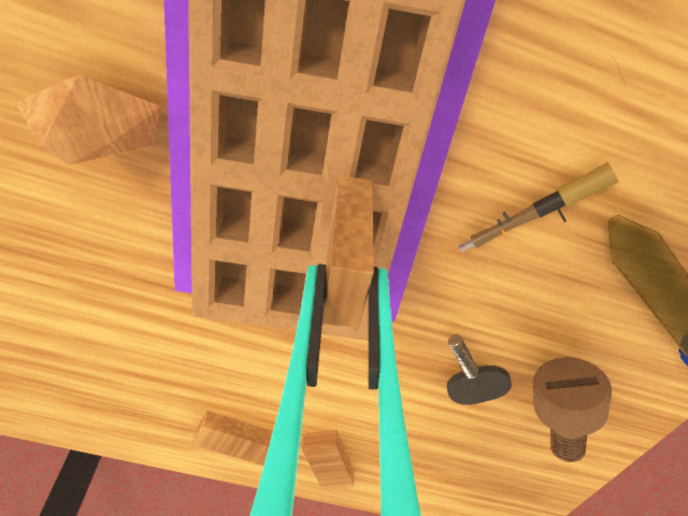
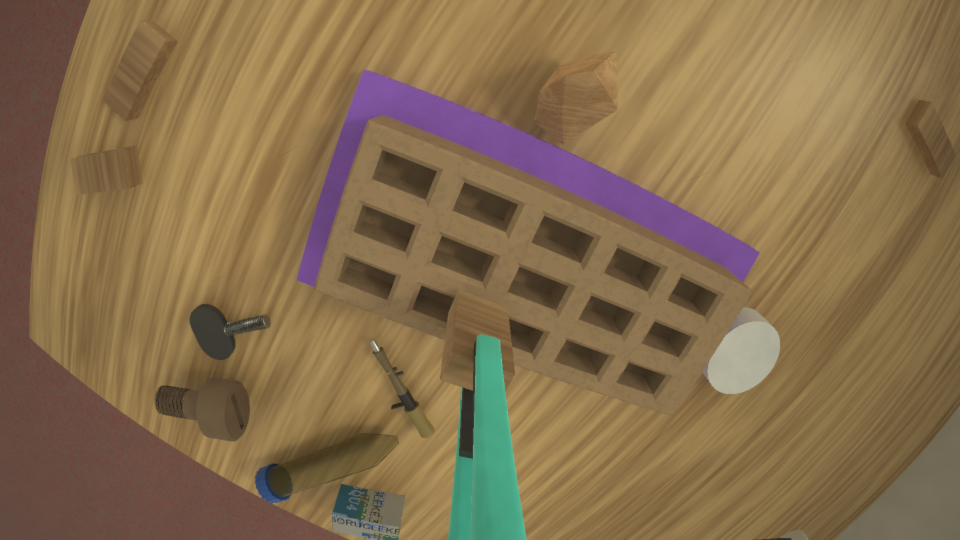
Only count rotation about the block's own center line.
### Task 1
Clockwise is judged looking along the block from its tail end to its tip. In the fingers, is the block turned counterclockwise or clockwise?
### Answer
Clockwise
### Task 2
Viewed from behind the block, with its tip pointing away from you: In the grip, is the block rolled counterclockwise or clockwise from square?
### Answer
Clockwise
